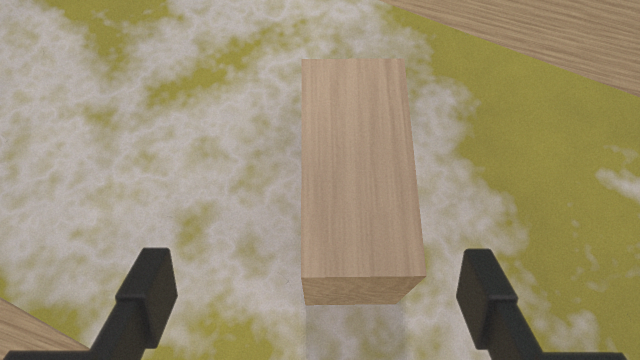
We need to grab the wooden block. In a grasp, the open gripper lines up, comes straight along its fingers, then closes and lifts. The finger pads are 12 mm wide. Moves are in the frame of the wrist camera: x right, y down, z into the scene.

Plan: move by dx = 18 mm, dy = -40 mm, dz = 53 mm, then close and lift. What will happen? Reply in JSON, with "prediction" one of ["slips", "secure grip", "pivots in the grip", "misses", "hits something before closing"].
{"prediction": "misses"}
